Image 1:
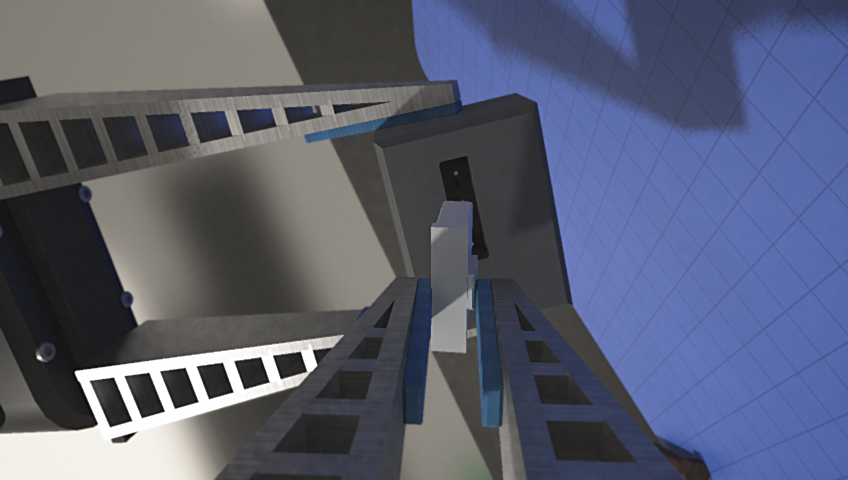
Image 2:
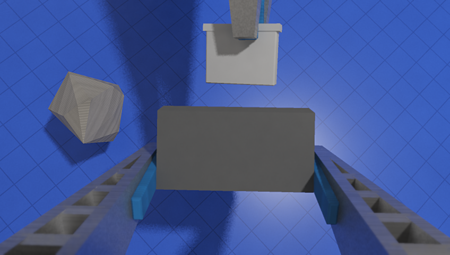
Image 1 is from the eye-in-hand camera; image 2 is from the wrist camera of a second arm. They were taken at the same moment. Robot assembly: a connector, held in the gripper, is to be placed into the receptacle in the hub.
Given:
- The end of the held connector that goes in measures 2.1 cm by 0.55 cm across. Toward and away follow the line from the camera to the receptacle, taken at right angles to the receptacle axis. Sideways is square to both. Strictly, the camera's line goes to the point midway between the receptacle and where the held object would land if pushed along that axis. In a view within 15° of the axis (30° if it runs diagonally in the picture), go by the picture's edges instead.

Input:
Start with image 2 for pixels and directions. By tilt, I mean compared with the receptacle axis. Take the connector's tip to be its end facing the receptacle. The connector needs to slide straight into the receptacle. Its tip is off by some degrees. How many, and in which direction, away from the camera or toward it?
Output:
10.8 degrees, away from the camera.

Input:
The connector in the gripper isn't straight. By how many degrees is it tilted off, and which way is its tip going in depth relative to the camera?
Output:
10.8°, tip away from the camera

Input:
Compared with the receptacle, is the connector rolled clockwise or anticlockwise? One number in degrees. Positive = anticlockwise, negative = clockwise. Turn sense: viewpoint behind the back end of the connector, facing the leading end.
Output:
-13.1

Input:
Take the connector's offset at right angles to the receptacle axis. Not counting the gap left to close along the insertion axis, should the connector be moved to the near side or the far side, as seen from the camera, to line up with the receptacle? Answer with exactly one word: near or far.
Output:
far

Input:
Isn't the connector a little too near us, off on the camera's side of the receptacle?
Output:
Yes
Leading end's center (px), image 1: (457, 253)
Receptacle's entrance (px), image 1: (464, 211)
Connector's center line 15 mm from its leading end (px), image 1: (450, 286)
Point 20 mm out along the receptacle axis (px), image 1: (478, 241)
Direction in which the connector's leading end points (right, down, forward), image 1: [0.12, -0.34, 0.93]
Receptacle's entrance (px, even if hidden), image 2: (221, 108)
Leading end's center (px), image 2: (240, 84)
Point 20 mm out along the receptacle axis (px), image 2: (223, 45)
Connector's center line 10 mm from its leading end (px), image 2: (241, 50)
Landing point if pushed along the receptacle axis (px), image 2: (240, 108)
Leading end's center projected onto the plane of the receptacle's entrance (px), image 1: (453, 242)
